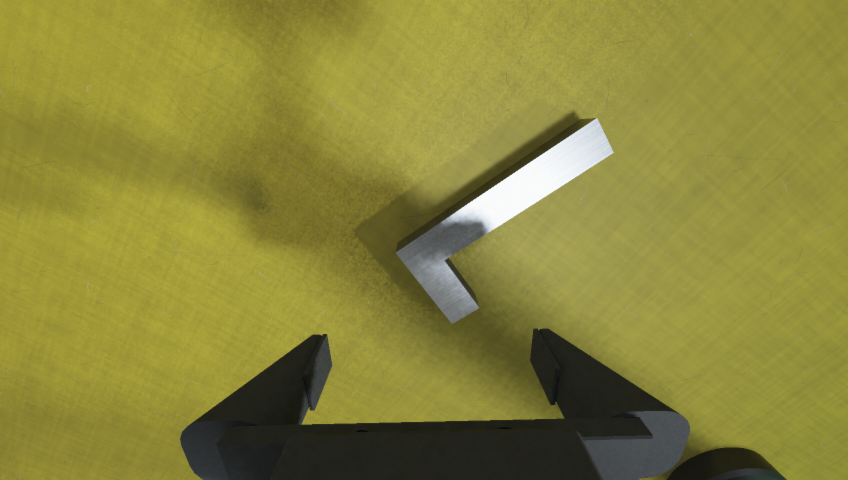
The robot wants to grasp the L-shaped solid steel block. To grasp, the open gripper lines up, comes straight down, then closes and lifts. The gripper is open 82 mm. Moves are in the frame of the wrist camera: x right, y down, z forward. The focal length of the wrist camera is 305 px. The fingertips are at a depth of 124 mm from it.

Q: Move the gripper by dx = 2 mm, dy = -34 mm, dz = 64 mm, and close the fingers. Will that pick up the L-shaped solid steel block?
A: Yes.
